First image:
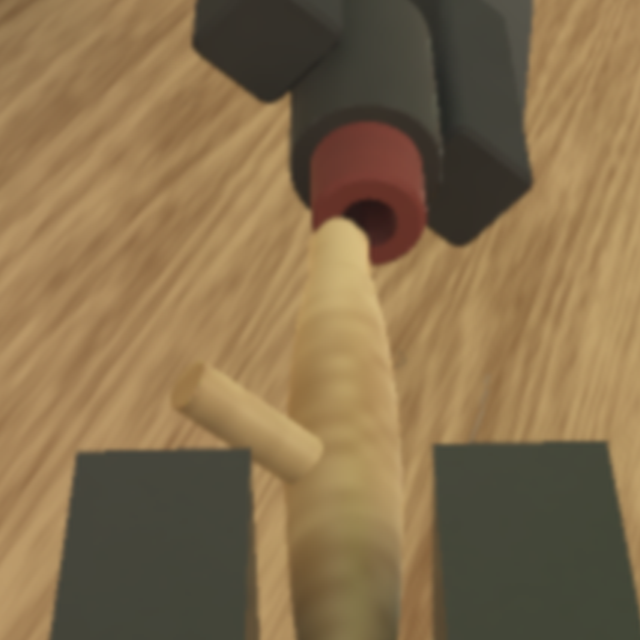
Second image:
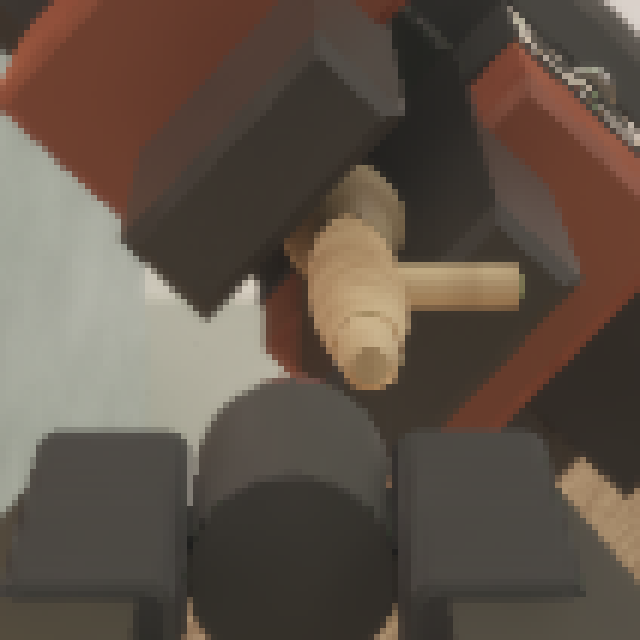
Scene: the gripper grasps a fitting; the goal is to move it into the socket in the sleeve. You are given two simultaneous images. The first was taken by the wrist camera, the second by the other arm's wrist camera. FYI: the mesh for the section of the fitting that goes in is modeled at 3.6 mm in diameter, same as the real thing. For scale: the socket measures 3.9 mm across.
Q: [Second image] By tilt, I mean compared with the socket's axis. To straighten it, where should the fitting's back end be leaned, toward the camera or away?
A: It should be leaned toward the camera.
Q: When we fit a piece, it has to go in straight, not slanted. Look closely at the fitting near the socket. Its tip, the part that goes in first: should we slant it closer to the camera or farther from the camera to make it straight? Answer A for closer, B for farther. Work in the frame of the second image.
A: B
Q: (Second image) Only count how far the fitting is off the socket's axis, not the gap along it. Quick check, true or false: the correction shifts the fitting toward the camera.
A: False
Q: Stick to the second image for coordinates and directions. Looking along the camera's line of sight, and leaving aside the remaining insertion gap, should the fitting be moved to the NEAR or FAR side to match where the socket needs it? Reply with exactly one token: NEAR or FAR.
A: FAR
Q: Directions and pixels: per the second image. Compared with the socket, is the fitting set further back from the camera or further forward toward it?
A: Further forward
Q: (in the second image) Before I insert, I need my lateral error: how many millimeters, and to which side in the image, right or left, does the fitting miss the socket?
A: 4.8 mm, right
